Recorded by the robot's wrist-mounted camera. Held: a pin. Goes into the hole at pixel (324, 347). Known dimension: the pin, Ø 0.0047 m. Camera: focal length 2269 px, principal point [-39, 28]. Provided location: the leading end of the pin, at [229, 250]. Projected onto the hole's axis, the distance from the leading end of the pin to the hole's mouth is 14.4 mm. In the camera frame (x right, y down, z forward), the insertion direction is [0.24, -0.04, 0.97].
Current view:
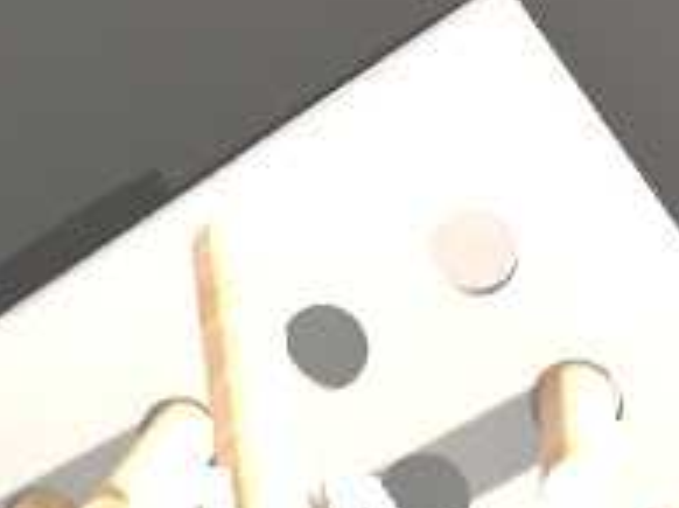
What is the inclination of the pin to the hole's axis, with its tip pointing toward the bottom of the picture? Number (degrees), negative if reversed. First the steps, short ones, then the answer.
Tip at [229, 250]
20 mm back along its center line: [255, 419]
If it were straight, that would be at [181, 301]
The difference has a component of 120.3 px toward the bottom of the picture
At about 18.67 px/mm, that's 120.3 / 18.67 = 6.4 mm
Its tail end leans asin(6.4 / 20) = 19° that way, so its tip points toward the top of the picture
Final answer: -19

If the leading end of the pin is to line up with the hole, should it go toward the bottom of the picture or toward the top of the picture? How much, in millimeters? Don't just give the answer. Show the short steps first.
Tip at [229, 250], hole at [324, 347]
Gap along the axis ≈ 14.4 mm
Pushed straight in, it lands at [257, 222]
Its miss has a component of 123.0 px toward the top of the picture
Scale that way ≈ 14.72 px/mm
Offset = 123.0 / 14.72 = 8.4 mm
Final answer: 8.4 mm down

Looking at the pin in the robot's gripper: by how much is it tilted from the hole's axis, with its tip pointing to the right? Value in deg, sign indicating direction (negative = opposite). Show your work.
Tip at [229, 250]
20 mm back along its center line: [255, 419]
If it were straight, that would be at [181, 301]
The difference has a component of 71.2 px to the right
At about 18.75 px/mm, that's 71.2 / 18.75 = 3.8 mm
Its tail end leans asin(3.8 / 20) = 11° that way, so its tip points to the left
Final answer: -11

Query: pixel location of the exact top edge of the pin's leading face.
[230, 216]

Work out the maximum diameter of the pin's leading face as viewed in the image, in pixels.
76

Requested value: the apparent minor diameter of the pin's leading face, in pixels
68

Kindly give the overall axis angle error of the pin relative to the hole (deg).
22
